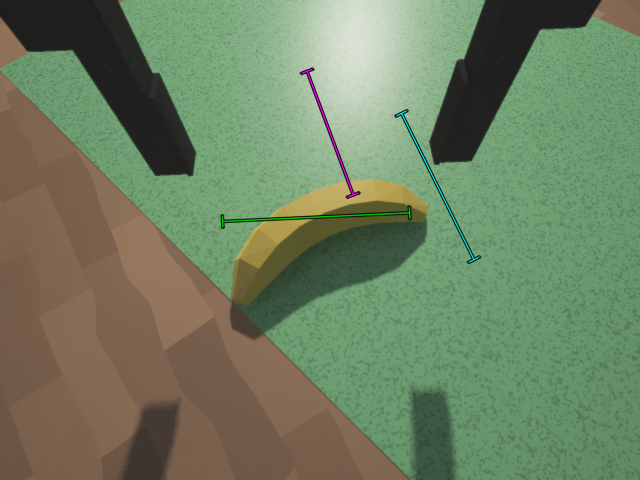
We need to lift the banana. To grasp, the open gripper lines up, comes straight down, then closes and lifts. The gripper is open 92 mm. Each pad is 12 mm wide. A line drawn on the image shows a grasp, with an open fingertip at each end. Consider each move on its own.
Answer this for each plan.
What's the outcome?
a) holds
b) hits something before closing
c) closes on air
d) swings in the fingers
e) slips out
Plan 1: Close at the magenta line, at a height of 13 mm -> b
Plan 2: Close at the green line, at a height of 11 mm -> b
